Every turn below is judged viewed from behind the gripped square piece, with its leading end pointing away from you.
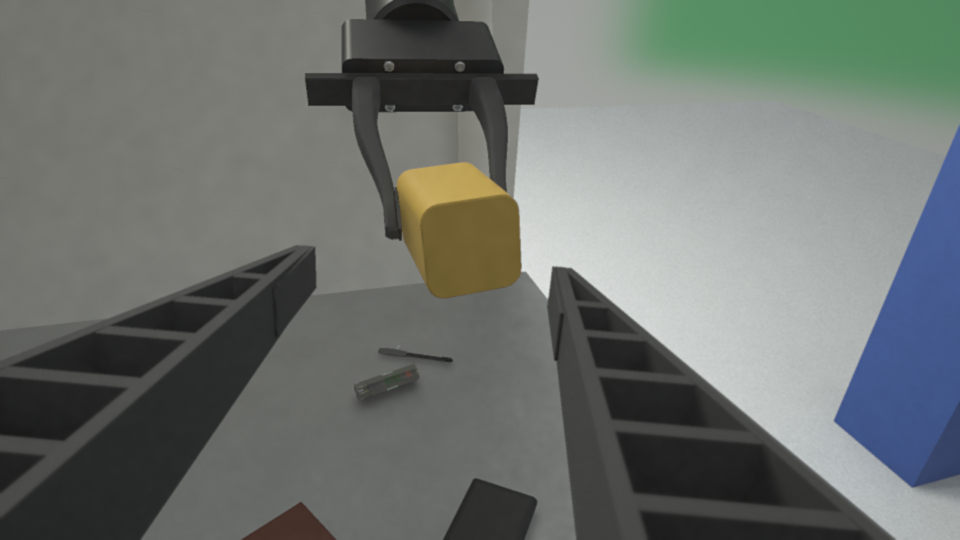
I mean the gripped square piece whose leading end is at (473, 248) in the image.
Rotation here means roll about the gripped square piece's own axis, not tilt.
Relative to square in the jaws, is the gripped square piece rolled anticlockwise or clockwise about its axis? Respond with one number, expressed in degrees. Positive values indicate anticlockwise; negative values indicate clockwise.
-5
